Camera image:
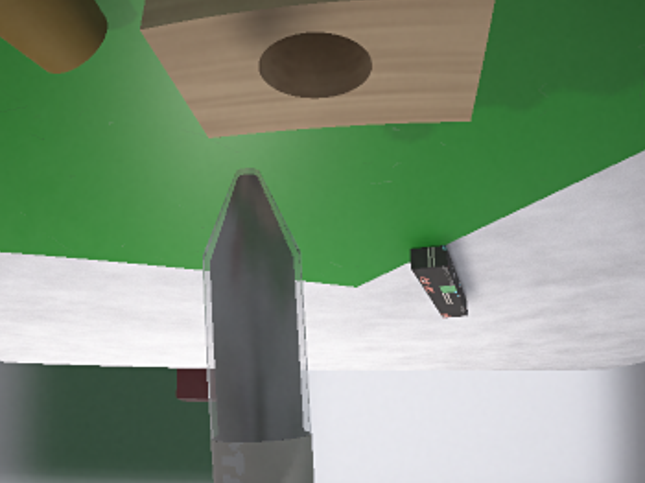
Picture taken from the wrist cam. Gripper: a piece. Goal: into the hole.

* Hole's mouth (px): (315, 67)
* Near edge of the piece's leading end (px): (247, 167)
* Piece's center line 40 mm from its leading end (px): (263, 474)
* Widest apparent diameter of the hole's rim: 113 px
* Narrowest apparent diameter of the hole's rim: 66 px
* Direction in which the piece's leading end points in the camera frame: [-0.06, -1.00, 0.07]
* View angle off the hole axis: 53°
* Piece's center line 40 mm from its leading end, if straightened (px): (241, 479)
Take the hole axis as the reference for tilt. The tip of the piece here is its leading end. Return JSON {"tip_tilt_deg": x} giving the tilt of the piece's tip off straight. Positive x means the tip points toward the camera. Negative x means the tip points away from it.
{"tip_tilt_deg": 6}
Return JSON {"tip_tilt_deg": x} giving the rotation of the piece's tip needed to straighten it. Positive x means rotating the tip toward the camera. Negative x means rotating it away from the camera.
{"tip_tilt_deg": -6}
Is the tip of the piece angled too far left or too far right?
Too far left
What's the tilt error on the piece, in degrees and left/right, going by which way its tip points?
4° left
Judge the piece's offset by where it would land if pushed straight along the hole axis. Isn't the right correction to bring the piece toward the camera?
Yes
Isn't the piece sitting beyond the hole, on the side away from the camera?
Yes
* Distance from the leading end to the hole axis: 12.6 mm
